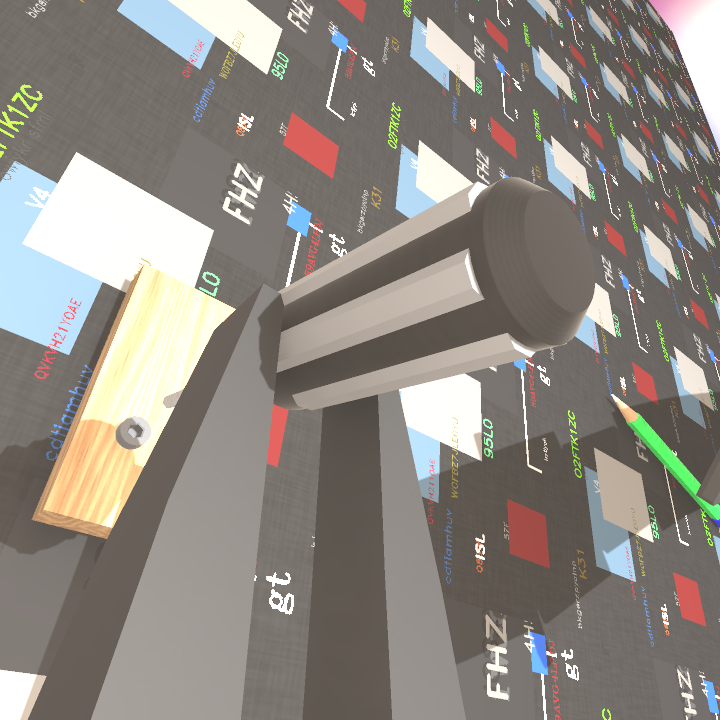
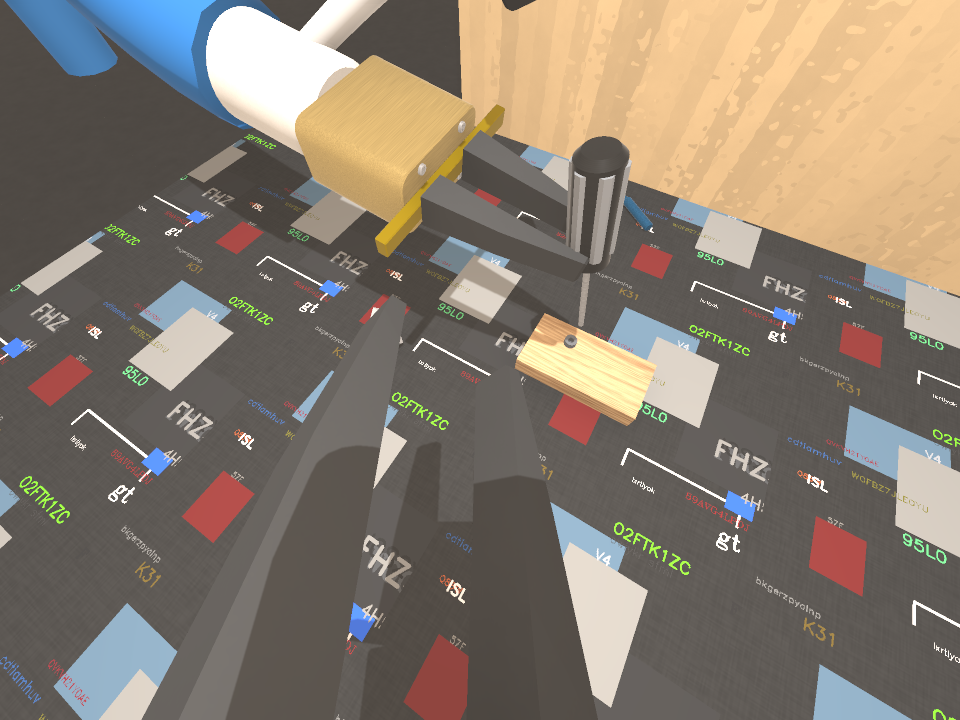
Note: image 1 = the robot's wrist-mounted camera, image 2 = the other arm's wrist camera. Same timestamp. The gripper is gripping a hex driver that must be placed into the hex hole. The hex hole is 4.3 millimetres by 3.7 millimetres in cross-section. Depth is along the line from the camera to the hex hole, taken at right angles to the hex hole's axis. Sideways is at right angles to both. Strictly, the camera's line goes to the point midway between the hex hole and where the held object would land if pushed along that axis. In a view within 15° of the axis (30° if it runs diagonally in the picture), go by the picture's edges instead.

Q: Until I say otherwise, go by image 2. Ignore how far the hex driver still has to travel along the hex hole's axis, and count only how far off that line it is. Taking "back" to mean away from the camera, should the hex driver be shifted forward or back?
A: back
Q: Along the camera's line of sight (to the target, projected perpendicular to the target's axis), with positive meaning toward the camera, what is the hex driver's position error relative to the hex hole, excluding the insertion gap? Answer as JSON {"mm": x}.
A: {"mm": 0.8}
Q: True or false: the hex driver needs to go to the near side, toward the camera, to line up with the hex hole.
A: False
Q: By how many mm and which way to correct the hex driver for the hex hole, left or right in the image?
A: 1.6 mm left
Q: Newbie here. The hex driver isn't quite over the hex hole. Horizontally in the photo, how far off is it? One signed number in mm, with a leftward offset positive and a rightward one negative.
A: -1.6 mm
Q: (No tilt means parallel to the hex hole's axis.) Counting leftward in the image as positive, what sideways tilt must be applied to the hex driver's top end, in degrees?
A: -10°
